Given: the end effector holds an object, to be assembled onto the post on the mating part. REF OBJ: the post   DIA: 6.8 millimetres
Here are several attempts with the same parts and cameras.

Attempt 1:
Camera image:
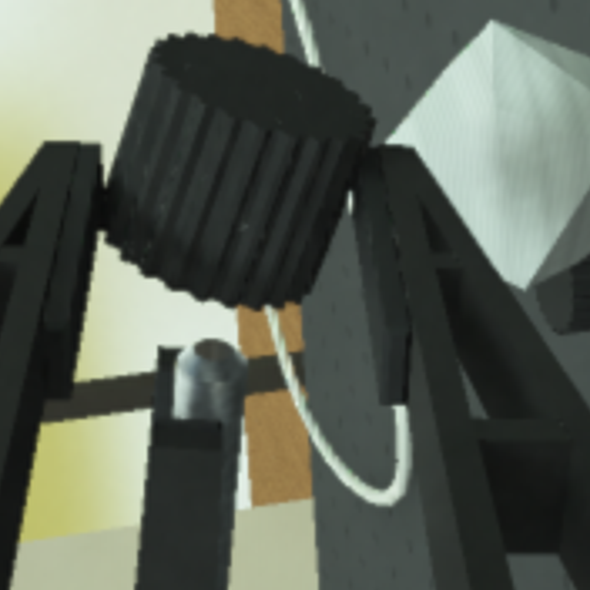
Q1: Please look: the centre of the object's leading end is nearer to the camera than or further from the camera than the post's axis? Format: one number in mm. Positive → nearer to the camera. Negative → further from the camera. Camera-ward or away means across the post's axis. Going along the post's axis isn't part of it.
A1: 1.6

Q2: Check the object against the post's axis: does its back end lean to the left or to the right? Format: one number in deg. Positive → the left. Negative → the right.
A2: -14

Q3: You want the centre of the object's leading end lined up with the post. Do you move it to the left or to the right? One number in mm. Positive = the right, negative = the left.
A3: 1.5

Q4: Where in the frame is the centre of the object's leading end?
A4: [205, 247]

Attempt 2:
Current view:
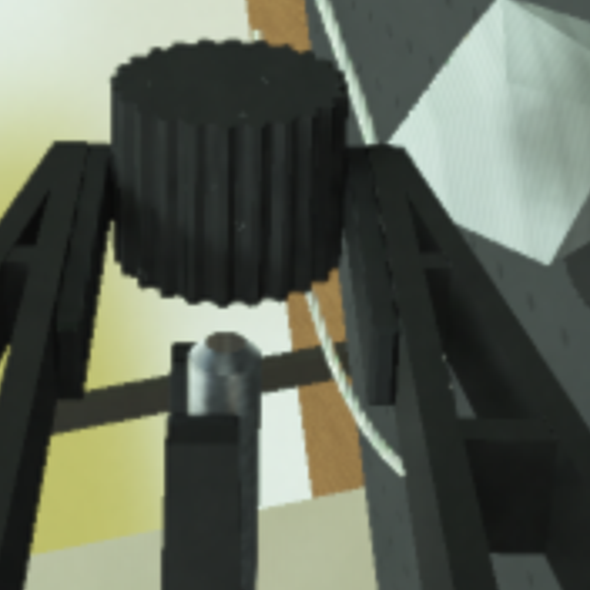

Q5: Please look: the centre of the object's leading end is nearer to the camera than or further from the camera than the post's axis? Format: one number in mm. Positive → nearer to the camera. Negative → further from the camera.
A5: 0.0

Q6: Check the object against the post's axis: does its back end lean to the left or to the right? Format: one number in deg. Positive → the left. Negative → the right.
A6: 0

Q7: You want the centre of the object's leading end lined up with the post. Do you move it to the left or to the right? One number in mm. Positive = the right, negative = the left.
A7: 0.0

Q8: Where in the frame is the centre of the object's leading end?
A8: [227, 250]

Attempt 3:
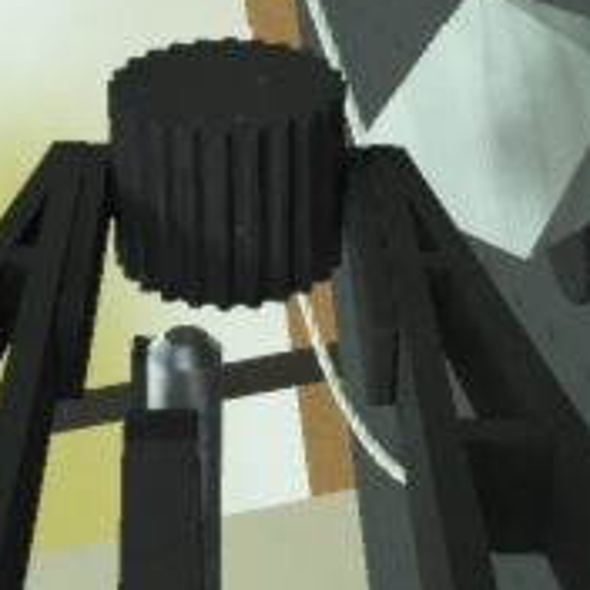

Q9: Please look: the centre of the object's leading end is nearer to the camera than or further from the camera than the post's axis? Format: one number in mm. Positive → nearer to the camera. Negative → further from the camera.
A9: -3.5

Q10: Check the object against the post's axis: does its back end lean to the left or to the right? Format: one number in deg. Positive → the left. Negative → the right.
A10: 2

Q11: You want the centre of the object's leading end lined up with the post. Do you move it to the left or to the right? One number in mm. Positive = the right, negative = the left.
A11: -3.8

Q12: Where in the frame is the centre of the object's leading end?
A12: [228, 250]

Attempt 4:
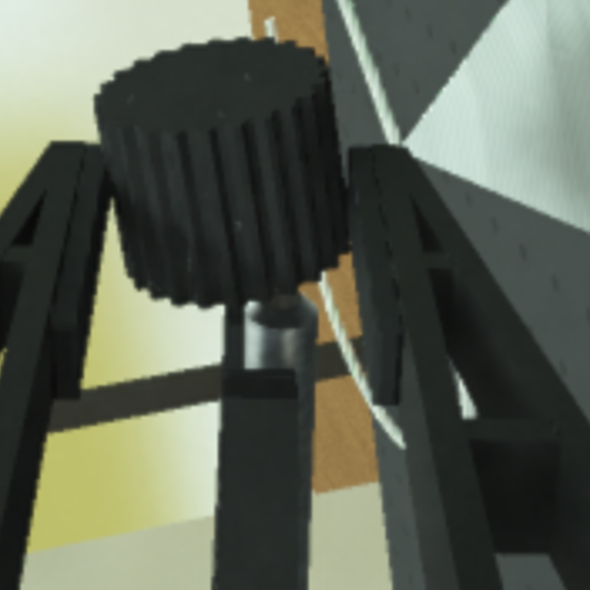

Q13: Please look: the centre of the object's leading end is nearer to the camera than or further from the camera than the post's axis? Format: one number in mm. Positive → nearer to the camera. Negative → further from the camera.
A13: 0.8

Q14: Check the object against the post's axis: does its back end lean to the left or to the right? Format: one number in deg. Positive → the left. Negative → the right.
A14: 9

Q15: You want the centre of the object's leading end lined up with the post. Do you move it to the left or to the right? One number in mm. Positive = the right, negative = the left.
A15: 4.1

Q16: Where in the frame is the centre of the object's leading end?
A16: [238, 249]

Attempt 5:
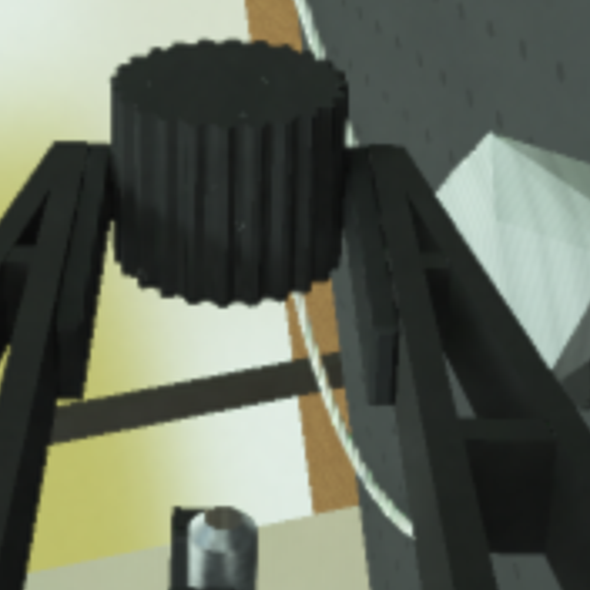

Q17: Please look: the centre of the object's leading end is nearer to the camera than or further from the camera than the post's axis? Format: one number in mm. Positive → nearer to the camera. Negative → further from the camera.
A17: 0.0

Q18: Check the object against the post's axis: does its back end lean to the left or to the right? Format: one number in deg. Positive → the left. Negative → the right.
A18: 0

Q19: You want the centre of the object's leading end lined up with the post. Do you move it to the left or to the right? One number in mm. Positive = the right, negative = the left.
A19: 0.0

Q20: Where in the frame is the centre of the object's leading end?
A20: [227, 250]

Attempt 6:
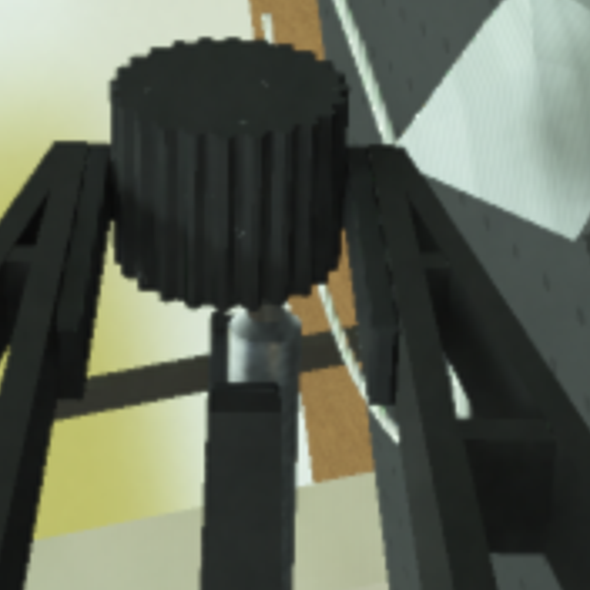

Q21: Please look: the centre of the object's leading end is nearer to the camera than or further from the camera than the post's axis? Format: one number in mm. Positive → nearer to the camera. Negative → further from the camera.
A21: 2.3

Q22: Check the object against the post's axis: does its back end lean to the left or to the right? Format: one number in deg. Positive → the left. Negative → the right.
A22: 0

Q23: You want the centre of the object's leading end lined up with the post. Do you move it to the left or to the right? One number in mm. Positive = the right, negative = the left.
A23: 3.8

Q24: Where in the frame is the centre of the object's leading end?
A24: [227, 249]

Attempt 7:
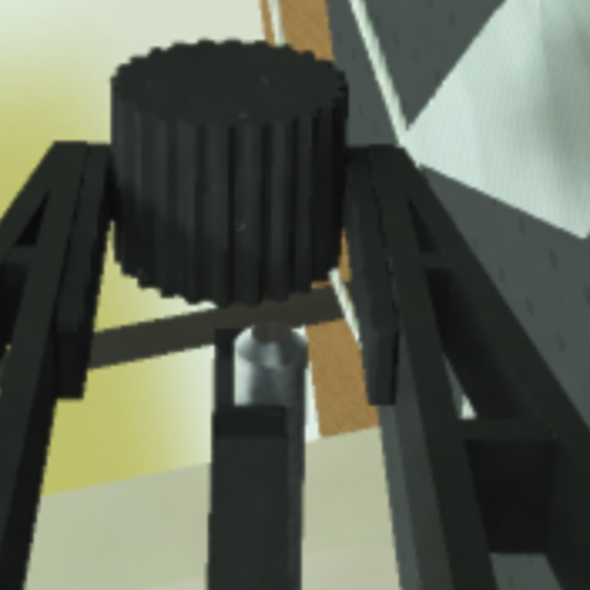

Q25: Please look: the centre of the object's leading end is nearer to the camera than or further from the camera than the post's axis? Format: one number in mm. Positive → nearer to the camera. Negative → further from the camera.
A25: -0.9

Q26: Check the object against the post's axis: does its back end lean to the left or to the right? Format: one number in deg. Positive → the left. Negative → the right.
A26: 0

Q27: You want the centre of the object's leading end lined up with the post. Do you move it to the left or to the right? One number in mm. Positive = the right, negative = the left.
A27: 4.2

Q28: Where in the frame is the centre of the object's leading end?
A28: [227, 250]

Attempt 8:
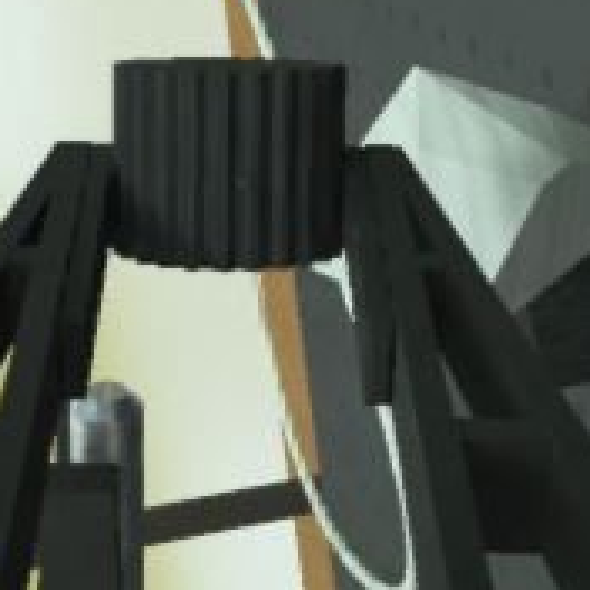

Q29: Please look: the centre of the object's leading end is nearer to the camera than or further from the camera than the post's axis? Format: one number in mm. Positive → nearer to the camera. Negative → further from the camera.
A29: 0.5

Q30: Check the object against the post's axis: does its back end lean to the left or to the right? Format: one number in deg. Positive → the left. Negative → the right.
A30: 0

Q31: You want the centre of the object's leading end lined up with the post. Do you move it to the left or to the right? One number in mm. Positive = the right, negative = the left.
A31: -11.0

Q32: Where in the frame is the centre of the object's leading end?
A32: [227, 250]
